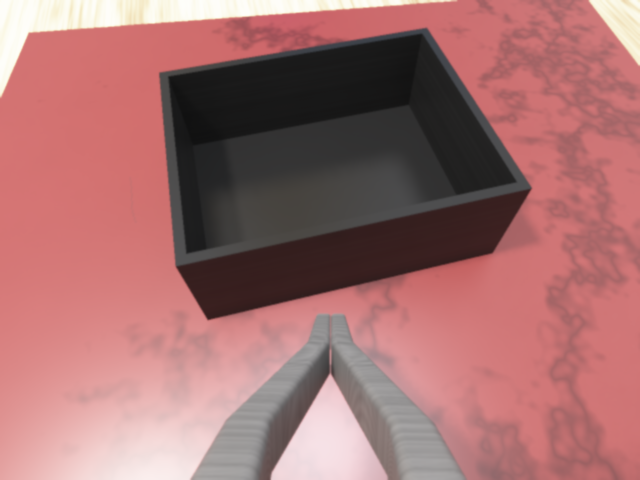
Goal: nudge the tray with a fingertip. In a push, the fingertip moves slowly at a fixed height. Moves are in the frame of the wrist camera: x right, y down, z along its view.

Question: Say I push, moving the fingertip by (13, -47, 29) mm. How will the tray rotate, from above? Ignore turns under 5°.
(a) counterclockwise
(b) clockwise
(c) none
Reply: a

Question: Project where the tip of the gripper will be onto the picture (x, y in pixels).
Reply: (362, 197)

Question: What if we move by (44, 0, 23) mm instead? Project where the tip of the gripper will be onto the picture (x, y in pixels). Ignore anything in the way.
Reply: (444, 318)

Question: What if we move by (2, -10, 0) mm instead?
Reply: (337, 300)

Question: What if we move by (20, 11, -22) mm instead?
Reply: (405, 384)

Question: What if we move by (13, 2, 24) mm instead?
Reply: (361, 321)

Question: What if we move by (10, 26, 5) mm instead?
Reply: (361, 403)

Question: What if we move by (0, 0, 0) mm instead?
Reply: (330, 330)

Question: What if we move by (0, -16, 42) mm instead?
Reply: (328, 271)
